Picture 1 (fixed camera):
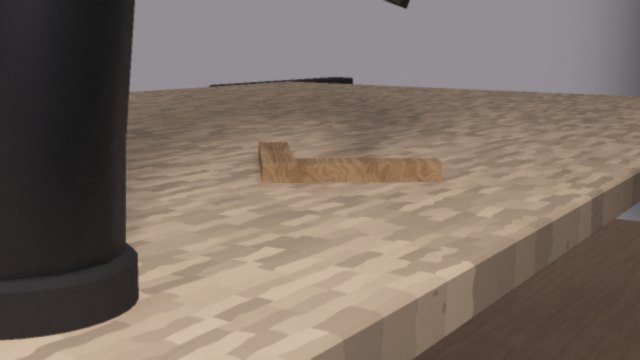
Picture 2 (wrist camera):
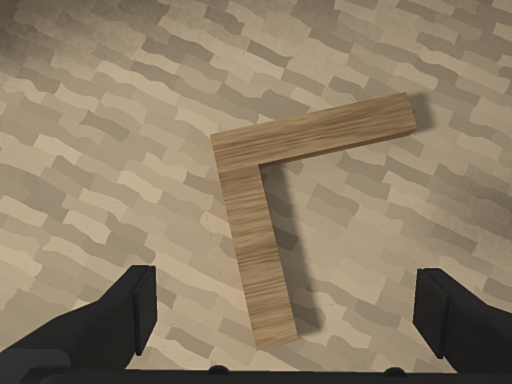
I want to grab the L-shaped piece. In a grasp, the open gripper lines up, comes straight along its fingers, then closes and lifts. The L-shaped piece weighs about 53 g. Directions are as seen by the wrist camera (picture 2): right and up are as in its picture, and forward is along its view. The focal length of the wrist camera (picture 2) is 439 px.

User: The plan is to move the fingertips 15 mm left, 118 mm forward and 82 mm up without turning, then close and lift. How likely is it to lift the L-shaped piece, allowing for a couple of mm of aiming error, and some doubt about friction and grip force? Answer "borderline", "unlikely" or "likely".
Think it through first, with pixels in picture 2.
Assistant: Open fingertips: (175, 112) and (318, 114)
Their height above the table: 28 mm
Way in: clear.
Between the pads: nothing. They close 11 mm short of it.
Answer: unlikely
